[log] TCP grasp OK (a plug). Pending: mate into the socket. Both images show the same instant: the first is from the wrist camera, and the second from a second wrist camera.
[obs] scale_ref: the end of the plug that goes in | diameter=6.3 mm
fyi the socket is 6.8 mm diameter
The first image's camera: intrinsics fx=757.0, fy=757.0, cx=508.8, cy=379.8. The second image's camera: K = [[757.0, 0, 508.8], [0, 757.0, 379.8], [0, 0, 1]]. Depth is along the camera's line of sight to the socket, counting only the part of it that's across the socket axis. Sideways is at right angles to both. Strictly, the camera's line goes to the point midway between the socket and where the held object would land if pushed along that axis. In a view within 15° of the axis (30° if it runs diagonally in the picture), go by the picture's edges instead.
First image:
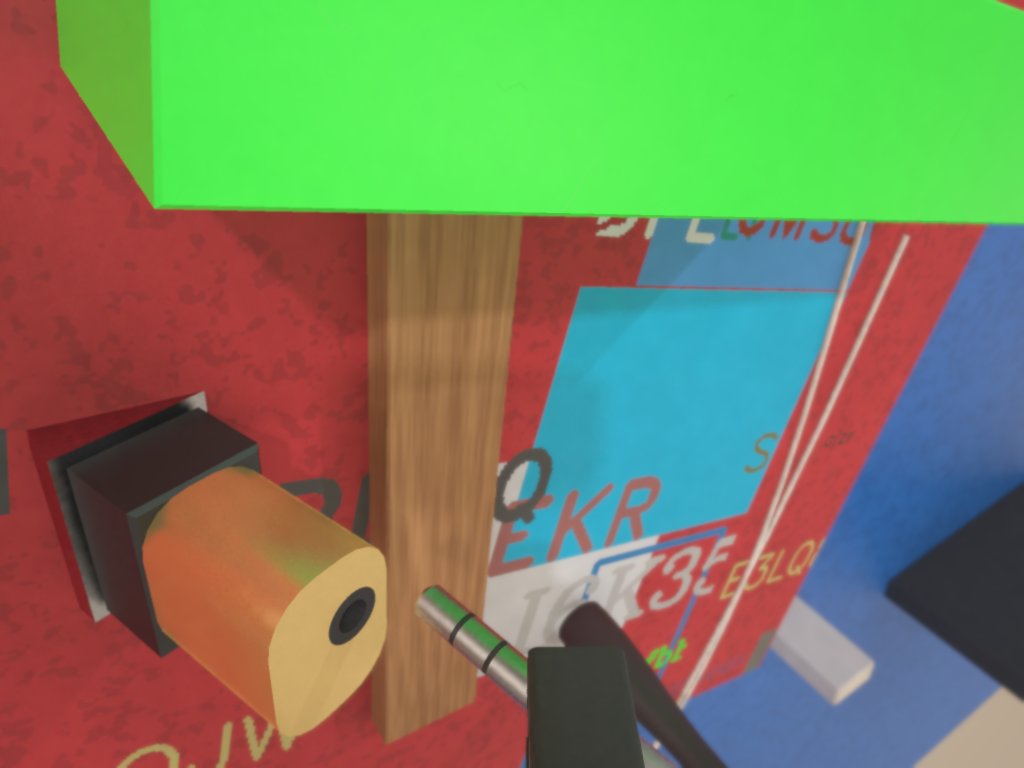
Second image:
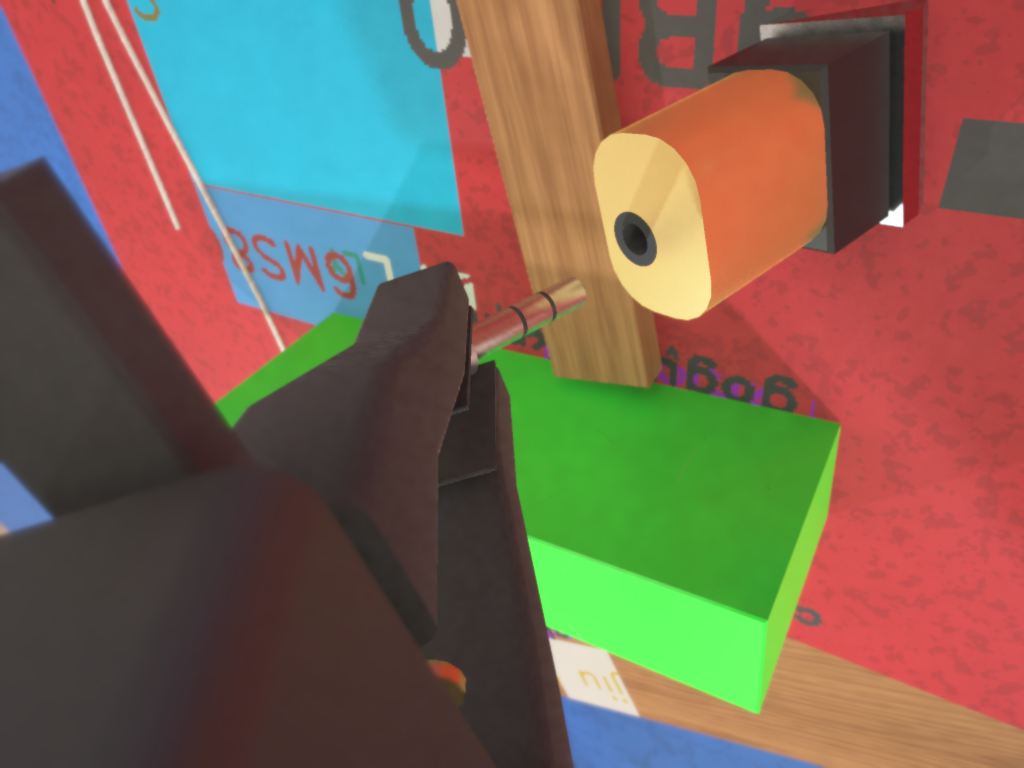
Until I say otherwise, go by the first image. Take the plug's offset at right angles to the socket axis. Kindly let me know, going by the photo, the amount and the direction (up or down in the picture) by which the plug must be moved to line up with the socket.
Down, 9.5 mm
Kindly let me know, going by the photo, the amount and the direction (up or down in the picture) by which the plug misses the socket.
Up, 9.5 mm
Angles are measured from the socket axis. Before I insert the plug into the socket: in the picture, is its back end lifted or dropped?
Dropped
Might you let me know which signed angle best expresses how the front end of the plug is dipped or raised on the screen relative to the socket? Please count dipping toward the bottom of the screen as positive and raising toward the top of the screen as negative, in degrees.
-6°
